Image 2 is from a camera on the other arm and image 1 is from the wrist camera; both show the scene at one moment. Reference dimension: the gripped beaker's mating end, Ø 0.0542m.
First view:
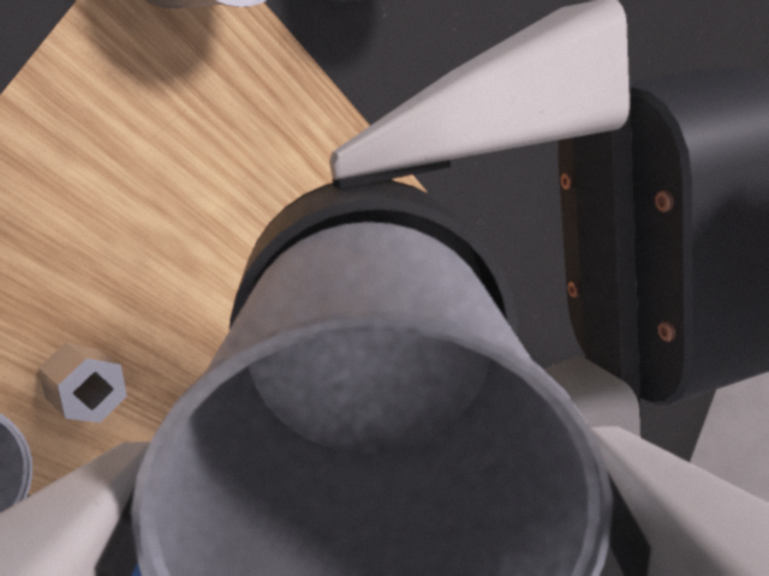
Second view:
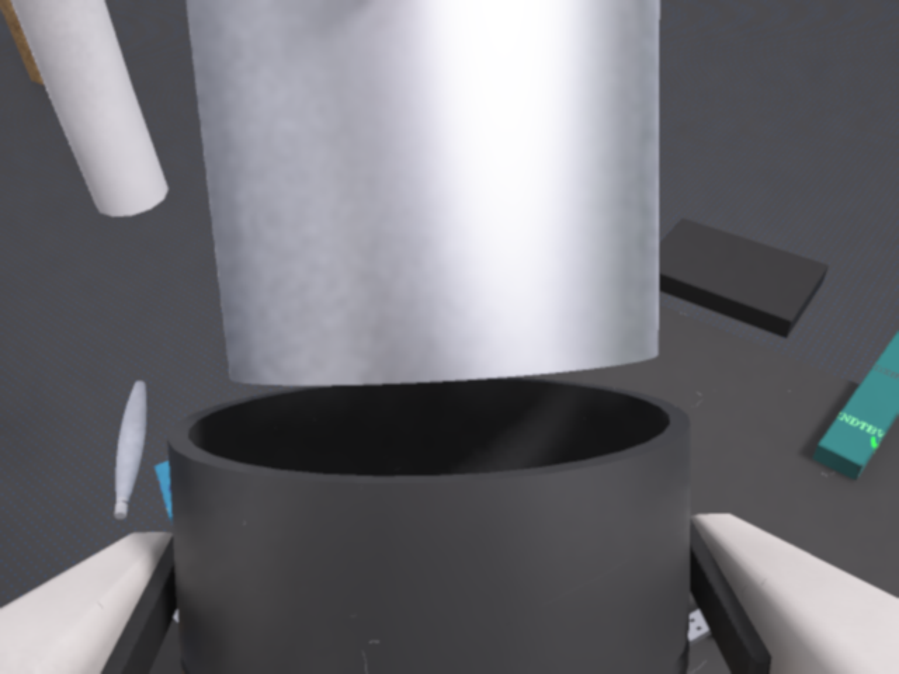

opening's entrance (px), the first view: (375, 341)
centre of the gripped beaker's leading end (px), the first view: (369, 345)
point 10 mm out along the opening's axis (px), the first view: (379, 359)
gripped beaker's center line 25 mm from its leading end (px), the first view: (371, 404)
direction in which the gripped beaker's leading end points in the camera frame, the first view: [-0.03, -0.34, 0.94]
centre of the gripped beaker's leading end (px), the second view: (444, 363)
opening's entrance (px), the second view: (430, 413)
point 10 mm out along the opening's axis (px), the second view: (428, 336)
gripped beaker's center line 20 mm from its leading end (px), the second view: (435, 209)
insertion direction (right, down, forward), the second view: [0.02, 0.99, 0.10]
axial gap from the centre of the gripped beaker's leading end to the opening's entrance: 6.4 mm
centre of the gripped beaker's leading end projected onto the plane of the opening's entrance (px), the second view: (445, 411)
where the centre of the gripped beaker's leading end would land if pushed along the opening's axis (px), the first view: (367, 334)
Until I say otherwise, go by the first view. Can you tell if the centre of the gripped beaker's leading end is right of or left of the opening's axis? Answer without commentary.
left
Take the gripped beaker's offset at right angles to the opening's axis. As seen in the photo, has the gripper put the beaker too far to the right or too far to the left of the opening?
It has put it too far to the left.
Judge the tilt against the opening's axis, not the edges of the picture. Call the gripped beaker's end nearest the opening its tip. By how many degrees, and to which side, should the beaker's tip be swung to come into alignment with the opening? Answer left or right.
4.0 degrees, left
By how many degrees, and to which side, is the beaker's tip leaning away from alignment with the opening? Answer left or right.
4.0 degrees, right
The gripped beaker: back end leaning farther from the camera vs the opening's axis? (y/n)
yes
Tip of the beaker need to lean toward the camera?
No
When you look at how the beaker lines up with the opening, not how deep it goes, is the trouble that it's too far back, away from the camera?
No
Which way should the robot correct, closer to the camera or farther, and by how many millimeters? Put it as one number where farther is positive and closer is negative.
+2.0 mm
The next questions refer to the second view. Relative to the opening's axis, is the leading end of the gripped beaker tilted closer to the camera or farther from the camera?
closer
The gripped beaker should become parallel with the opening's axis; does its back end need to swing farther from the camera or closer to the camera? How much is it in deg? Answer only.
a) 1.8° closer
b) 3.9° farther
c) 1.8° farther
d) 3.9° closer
d
